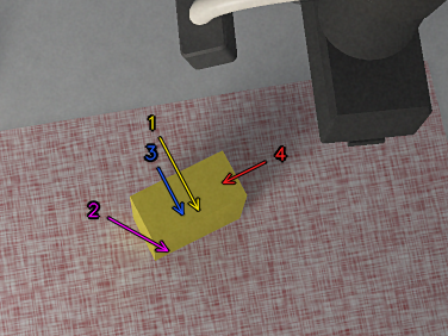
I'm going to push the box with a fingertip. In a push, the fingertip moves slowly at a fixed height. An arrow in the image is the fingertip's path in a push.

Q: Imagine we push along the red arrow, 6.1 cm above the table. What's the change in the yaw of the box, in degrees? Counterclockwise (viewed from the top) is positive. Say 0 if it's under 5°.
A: 0
